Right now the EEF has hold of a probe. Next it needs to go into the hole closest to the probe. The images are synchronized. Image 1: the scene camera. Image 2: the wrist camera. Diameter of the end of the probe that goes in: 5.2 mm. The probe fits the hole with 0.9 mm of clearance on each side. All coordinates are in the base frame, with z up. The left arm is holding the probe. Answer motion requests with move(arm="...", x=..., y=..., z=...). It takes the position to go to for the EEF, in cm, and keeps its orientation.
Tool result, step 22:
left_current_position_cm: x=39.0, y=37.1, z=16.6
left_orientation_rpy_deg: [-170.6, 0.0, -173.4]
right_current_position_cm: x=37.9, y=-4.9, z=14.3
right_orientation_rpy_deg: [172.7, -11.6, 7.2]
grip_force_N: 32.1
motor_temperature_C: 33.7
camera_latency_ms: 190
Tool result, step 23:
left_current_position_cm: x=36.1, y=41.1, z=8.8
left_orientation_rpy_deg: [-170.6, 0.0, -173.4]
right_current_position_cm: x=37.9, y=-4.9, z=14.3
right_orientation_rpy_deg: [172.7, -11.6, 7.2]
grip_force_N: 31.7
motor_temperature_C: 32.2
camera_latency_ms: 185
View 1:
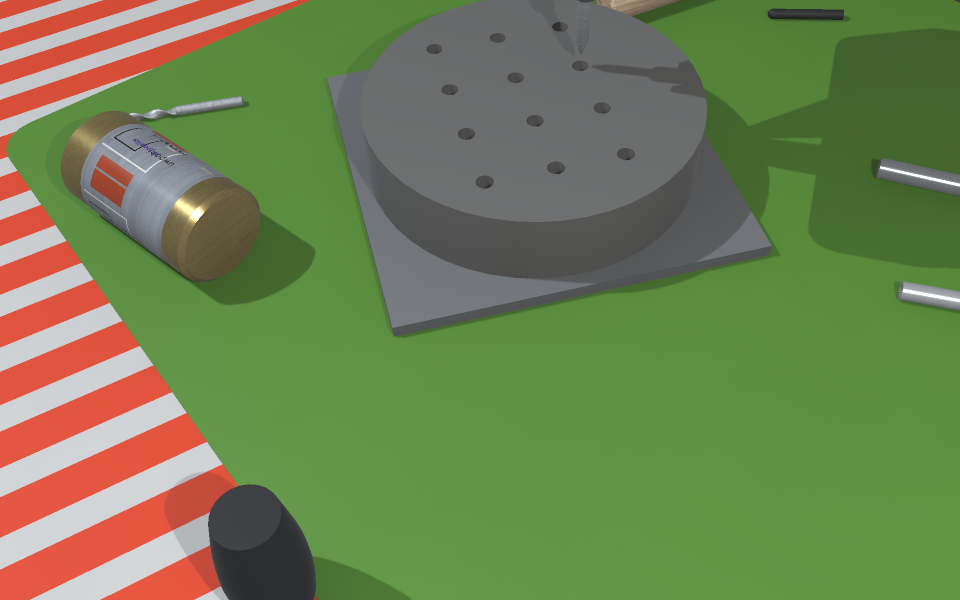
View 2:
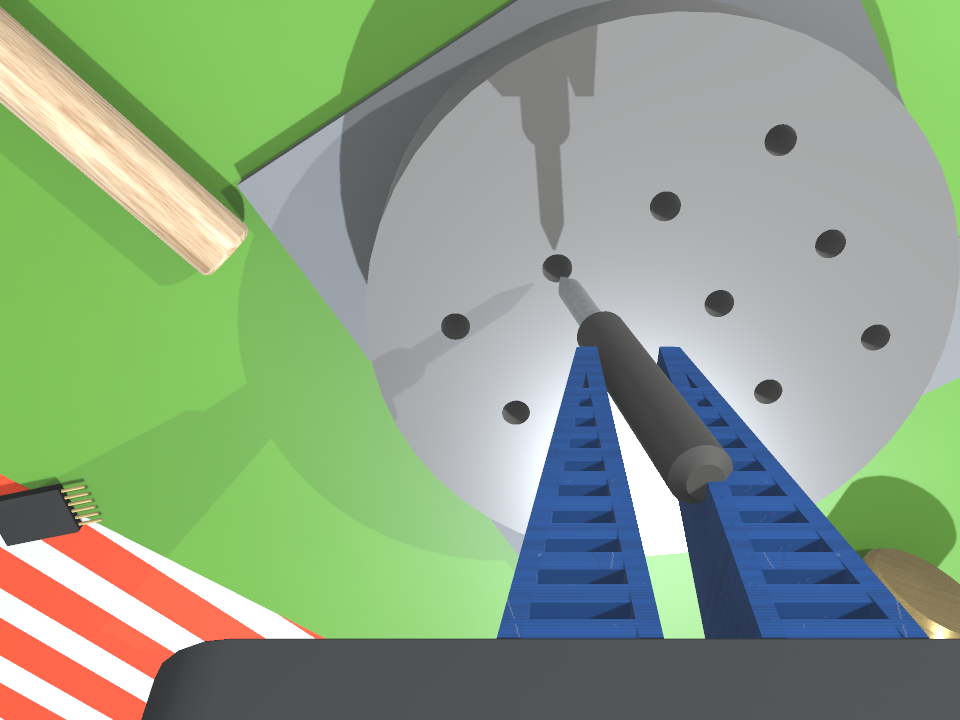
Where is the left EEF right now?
x=36.1, y=41.1, z=8.8
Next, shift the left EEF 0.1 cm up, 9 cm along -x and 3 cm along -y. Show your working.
Now at x=36.1, y=41.1, z=8.8
Move by x=-9.0, y=-3.0, z=0.1
x: 36.1 - 9.0 = 27.1
y: 41.1 - 3.0 = 38.1
z: 8.8 + 0.1 = 8.9
Final answer: move(arm="left", x=27.1, y=38.1, z=8.9)
